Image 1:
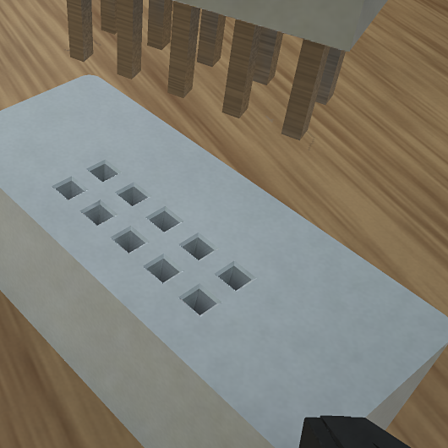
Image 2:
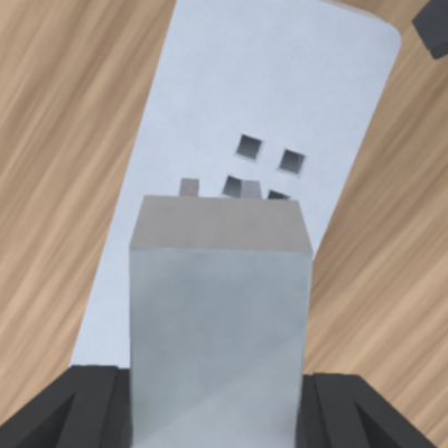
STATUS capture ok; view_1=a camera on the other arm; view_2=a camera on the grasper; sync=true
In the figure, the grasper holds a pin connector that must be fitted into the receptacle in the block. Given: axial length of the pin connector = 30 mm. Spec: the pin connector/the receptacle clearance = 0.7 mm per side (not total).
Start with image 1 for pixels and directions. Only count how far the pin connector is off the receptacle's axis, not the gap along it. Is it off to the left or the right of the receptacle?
right

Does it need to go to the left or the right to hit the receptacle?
left

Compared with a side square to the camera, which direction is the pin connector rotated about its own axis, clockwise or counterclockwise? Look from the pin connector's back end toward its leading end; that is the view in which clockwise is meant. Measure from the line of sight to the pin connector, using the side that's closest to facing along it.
clockwise

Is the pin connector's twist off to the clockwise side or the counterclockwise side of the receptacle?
counterclockwise

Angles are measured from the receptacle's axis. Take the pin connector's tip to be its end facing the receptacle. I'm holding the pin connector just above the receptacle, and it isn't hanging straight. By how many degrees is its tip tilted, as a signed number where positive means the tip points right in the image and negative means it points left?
4°

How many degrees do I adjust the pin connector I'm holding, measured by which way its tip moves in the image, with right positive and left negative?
-4°

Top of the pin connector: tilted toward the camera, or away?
Toward

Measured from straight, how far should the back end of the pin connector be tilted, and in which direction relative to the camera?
4°, away from the camera
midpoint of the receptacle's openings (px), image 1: [147, 229]
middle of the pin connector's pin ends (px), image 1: [194, 75]
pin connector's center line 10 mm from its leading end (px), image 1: [201, 8]
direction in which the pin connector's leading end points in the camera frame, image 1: [0.08, 0.66, 0.75]
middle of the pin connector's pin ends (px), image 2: [216, 294]
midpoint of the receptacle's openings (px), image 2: [241, 234]
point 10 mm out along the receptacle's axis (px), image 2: [237, 256]
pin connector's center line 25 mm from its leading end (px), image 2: [214, 405]
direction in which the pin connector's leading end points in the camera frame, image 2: [0.01, -0.34, 0.94]
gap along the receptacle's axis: 3.02 cm
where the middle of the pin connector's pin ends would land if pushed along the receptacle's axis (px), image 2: [233, 220]
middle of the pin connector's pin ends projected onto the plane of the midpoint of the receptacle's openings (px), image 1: [165, 230]
